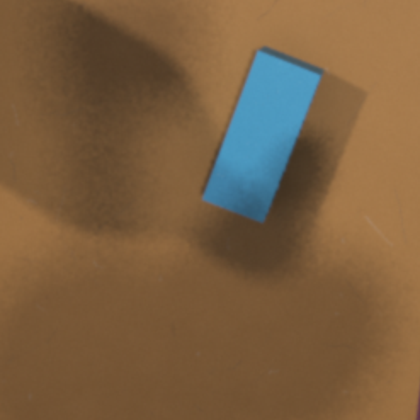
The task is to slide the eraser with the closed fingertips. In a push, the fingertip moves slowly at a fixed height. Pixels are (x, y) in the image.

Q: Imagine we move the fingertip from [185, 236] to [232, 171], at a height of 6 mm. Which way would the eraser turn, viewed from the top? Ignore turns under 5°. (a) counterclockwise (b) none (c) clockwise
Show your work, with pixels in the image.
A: In the image, it goes mostly up.
The center of mass is at [263, 133].
The push's line passes through the center of mass.
Pushing up, through the center of mass, slides it with almost no turn.
Answer: b
